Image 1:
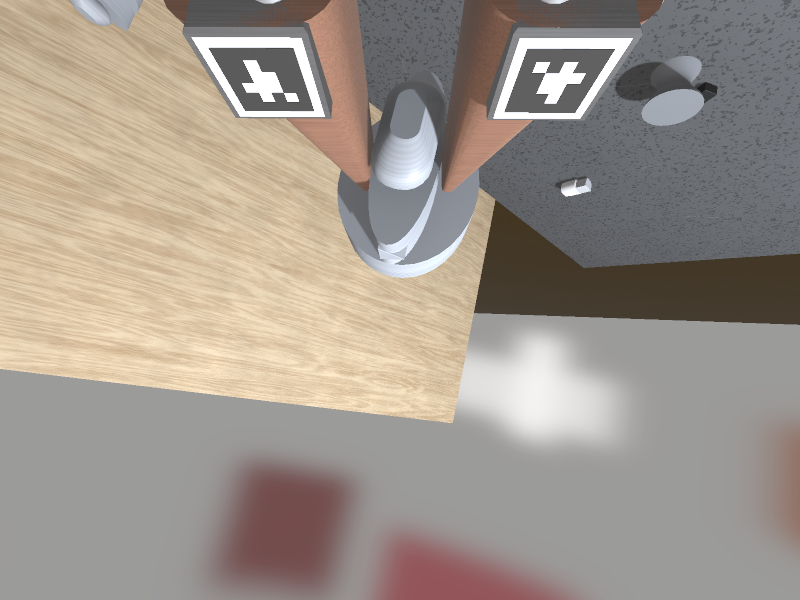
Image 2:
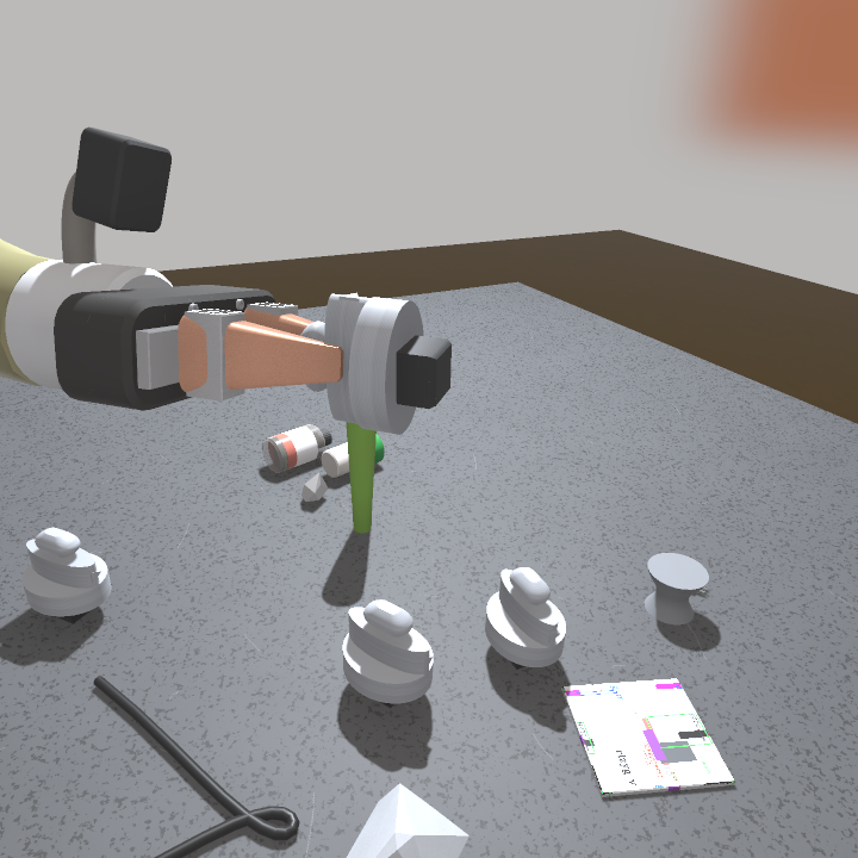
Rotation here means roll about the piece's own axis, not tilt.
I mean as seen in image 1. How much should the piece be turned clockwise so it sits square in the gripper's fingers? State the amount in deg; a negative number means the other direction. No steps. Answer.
-12

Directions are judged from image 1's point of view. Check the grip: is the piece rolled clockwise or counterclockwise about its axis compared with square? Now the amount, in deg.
12 degrees clockwise

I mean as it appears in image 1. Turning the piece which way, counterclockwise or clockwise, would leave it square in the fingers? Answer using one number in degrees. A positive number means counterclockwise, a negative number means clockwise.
12
